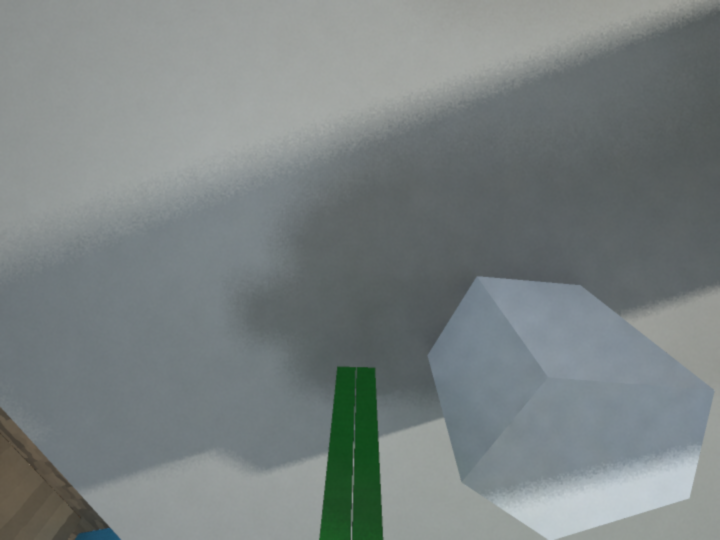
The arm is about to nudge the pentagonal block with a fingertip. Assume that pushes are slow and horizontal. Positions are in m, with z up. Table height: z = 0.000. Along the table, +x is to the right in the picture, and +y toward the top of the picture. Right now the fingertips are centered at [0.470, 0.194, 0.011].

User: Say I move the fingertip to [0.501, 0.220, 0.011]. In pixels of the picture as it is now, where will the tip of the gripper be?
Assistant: [473, 322]

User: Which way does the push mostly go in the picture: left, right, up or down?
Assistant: right

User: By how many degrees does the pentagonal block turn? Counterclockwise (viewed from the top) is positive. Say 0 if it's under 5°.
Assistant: -24
